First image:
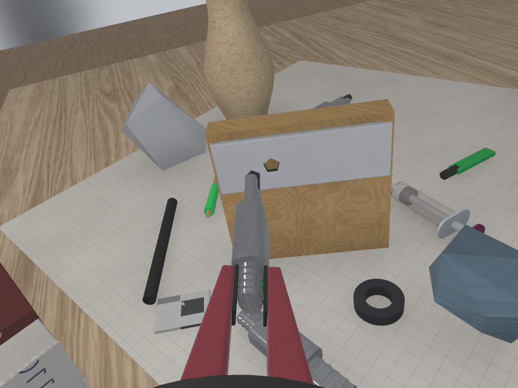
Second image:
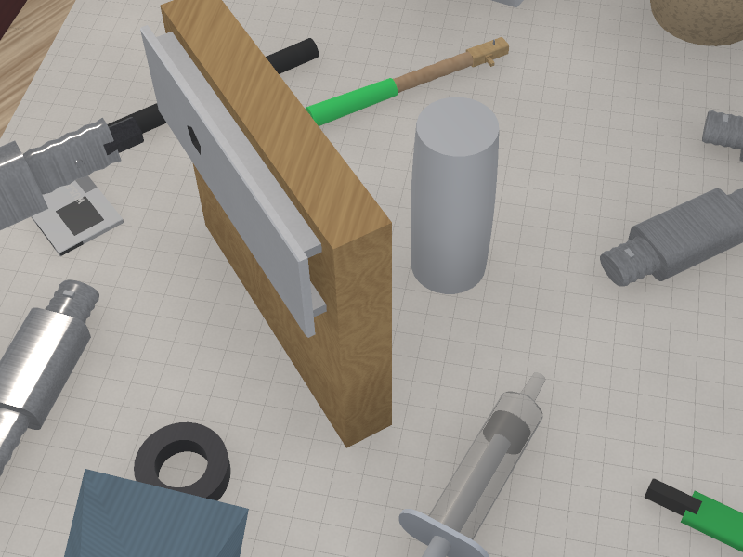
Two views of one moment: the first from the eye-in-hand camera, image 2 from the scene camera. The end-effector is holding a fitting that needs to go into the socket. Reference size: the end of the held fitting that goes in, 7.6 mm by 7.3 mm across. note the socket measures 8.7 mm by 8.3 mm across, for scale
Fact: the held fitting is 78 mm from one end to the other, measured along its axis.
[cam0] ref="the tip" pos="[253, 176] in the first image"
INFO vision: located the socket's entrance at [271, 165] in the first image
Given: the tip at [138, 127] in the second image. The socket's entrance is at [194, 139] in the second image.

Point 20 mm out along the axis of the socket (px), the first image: [272, 187]
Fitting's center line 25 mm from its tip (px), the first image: [252, 208]
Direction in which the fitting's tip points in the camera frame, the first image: [0.00, -0.63, 0.78]
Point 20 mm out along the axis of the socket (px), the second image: [124, 167]
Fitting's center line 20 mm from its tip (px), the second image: [68, 158]
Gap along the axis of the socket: 0.0118 m
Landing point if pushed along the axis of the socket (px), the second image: [178, 111]
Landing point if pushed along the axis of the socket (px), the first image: [253, 164]
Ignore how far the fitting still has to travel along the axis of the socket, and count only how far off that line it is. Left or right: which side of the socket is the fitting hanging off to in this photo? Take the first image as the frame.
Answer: left
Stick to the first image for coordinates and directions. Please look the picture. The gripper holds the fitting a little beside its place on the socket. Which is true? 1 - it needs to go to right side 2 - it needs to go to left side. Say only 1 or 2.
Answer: 1
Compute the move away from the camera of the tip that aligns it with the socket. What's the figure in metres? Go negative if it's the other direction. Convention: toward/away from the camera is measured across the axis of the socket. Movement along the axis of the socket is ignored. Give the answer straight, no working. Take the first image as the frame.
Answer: 0.0009
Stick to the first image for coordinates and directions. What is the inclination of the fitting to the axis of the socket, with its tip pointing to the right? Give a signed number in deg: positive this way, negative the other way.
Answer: 0
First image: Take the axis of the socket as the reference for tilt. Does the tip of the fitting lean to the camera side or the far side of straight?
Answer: It leans to the camera side, by 3°.
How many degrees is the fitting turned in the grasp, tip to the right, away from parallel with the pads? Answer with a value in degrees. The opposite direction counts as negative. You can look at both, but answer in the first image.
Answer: -1
